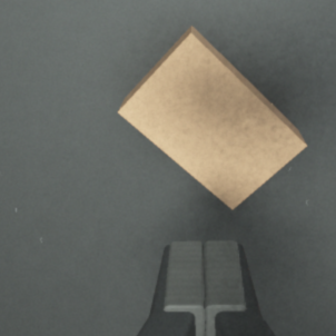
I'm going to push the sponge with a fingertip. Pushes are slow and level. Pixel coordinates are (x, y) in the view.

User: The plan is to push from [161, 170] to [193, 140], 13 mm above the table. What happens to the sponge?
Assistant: It slides along with almost no turn.
